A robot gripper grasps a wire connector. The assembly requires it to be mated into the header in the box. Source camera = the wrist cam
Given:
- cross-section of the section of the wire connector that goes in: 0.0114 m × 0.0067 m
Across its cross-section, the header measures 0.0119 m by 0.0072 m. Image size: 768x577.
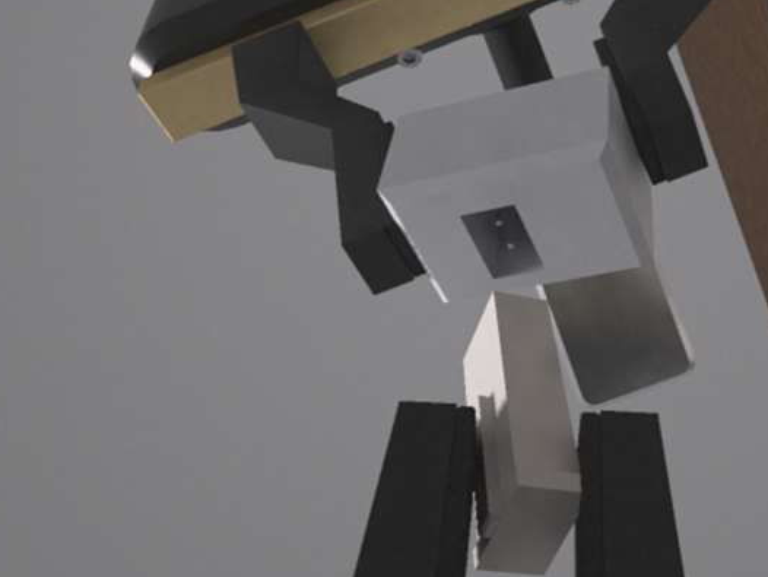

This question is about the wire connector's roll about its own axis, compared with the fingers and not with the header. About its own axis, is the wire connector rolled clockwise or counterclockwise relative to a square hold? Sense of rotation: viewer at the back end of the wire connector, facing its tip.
clockwise
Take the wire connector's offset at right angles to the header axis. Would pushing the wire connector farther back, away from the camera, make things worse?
Yes
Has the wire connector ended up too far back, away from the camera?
Yes
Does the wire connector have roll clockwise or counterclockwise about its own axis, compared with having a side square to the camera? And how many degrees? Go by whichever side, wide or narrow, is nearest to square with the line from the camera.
clockwise, 24 degrees
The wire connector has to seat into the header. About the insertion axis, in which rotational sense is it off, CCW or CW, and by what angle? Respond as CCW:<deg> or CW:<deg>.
CW:39
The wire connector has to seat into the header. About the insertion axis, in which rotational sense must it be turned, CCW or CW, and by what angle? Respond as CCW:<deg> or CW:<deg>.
CCW:39
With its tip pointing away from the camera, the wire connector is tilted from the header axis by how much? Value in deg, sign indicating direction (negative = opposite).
7
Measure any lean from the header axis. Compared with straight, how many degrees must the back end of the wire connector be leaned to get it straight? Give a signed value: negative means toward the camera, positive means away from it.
+7°
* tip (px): x=504, y=328
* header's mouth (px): x=503, y=243
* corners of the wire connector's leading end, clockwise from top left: x=493, y=289, x=547, y=298, x=515, y=365, x=463, y=358
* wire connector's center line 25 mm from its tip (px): x=530, y=520
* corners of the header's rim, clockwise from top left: x=459, y=215, x=514, y=204, x=545, y=269, x=493, y=279
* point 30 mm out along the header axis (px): x=475, y=465
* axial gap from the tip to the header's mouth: 9.9 mm
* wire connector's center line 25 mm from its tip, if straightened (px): x=480, y=536
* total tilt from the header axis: 12 degrees
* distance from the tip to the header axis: 4.2 mm
